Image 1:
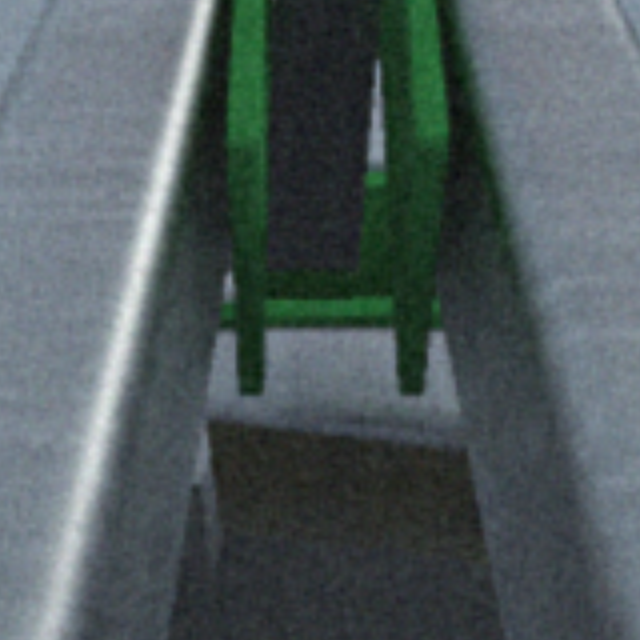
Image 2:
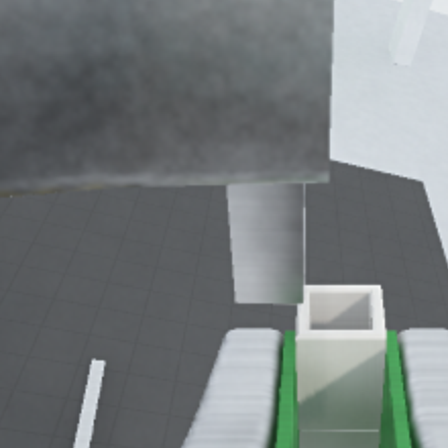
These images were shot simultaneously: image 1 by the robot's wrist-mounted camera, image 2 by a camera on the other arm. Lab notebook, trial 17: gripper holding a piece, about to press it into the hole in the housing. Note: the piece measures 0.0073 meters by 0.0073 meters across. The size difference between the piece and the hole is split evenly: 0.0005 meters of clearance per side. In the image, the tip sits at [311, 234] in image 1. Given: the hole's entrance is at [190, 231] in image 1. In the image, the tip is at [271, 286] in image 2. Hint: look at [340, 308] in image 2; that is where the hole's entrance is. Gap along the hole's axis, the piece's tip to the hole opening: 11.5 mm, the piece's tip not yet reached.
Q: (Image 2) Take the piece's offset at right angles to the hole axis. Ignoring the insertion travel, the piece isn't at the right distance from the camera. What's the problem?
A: It's too close to the camera.
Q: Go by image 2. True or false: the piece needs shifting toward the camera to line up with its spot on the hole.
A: False
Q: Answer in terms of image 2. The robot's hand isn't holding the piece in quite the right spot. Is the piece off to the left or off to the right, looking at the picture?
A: It's off to the left.
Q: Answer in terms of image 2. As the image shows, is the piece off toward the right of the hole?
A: No
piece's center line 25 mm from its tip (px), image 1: [323, 22]
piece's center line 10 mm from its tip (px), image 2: [269, 208]
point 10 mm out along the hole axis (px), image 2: [341, 244]
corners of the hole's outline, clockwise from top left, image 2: [309, 290], [370, 290], [373, 328], [308, 328]
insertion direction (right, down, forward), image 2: [0.00, 0.78, 0.63]
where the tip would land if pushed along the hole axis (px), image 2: [276, 363]
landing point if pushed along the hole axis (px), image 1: [310, 312]
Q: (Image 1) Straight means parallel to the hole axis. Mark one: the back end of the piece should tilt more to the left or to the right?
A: left
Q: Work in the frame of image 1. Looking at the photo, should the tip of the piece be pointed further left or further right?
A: It should be pointed further right.
